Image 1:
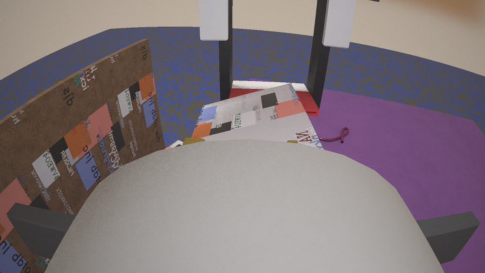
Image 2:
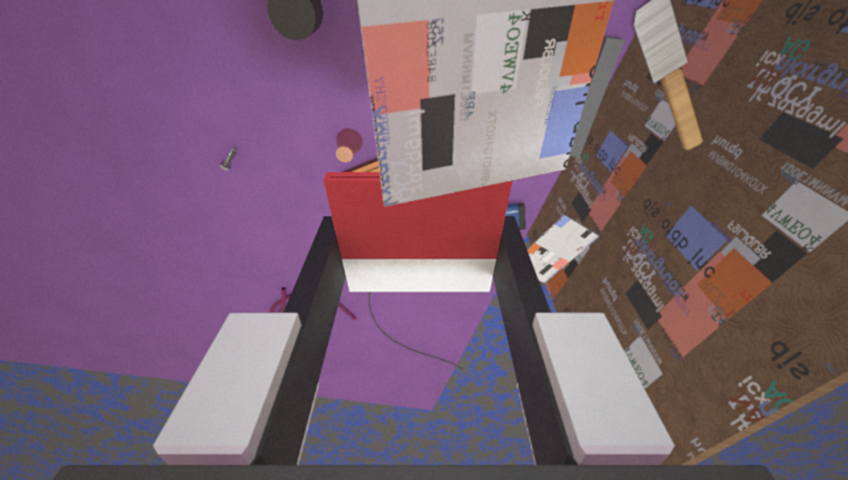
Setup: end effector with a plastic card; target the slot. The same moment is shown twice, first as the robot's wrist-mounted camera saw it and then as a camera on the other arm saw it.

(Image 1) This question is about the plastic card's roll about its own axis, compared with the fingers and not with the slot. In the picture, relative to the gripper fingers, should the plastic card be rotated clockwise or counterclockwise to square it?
It should be rotated clockwise.

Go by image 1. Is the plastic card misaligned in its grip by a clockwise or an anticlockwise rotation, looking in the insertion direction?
Anticlockwise

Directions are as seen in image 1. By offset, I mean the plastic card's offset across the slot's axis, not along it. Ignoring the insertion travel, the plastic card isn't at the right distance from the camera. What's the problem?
It's too close to the camera.

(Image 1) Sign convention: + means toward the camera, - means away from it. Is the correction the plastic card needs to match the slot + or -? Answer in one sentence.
The correction is -.

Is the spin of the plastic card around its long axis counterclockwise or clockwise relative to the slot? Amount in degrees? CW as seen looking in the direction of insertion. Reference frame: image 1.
counterclockwise, 17 deg

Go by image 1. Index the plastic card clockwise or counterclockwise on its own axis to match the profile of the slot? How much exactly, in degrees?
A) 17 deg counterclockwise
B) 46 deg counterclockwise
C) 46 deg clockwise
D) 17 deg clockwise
D

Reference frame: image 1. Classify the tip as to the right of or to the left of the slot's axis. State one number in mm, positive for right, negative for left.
-15.7
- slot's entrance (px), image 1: (273, 110)
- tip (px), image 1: (246, 94)
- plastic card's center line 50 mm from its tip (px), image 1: (246, 136)
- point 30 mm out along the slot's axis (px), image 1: (277, 133)
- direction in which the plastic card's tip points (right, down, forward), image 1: [0.00, -0.49, 0.87]
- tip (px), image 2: (479, 186)
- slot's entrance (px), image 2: (418, 176)
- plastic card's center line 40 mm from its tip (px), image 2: (495, 22)
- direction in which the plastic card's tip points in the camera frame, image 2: [0.02, 0.72, 0.69]
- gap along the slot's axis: 4.7 mm
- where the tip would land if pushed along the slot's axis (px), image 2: (477, 199)
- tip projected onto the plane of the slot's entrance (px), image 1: (246, 92)
